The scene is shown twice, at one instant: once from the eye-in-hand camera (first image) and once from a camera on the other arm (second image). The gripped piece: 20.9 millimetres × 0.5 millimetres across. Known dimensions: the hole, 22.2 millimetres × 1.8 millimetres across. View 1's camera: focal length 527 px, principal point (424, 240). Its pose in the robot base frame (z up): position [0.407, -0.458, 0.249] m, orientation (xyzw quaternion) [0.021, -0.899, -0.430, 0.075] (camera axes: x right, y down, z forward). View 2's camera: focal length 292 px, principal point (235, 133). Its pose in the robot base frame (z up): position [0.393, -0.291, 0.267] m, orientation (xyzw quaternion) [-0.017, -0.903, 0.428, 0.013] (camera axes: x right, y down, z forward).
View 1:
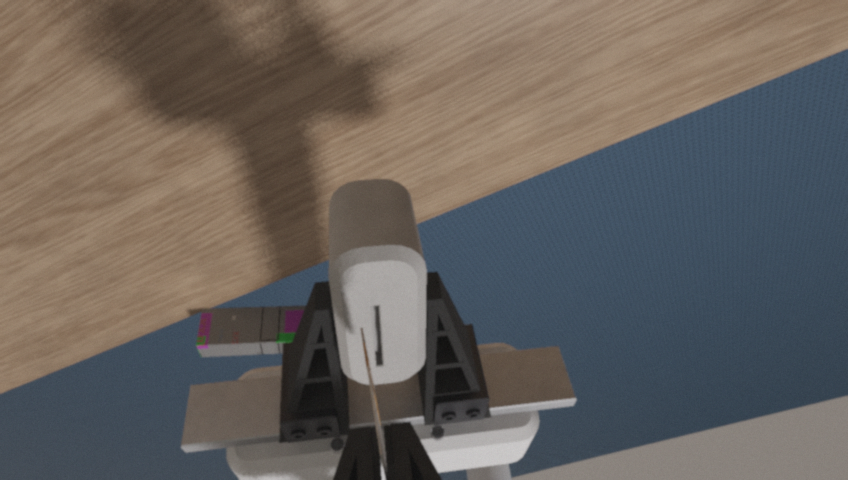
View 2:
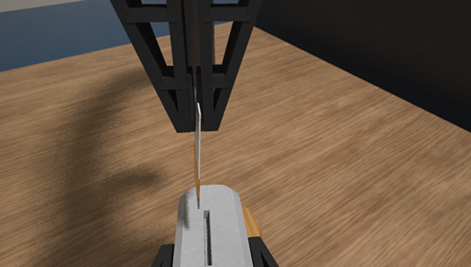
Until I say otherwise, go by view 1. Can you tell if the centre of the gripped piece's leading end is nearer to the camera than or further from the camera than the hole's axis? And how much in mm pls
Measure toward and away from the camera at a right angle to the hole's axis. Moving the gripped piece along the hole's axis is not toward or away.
7.6 mm nearer
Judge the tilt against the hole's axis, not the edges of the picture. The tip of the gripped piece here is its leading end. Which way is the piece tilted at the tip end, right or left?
Left
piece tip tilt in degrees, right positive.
-4
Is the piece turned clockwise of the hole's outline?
No.
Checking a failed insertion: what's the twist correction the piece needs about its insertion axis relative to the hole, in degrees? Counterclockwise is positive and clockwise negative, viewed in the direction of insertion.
-4°
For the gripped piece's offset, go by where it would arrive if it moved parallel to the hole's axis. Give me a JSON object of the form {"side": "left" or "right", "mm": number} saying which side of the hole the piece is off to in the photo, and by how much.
{"side": "left", "mm": 2.6}
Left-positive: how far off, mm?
2.6 mm
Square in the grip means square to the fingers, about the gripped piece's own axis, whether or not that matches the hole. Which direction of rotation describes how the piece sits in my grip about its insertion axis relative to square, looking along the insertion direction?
Counterclockwise
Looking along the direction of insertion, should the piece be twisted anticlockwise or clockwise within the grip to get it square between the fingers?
clockwise
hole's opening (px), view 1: (377, 337)
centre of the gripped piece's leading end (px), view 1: (367, 359)
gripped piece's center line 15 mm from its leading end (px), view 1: (377, 418)
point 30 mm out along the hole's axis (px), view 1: (387, 450)
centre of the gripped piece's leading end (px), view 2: (196, 186)
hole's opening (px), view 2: (207, 234)
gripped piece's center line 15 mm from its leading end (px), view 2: (196, 143)
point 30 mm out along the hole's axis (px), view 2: (202, 148)
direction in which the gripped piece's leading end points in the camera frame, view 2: [-0.07, 0.90, 0.44]
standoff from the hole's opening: 12.5 mm
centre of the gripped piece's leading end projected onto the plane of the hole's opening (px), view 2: (198, 217)
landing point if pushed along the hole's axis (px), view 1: (365, 317)
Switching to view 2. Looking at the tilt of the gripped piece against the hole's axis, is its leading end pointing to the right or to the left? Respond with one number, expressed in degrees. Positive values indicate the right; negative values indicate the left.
-4
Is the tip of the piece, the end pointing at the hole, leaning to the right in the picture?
No
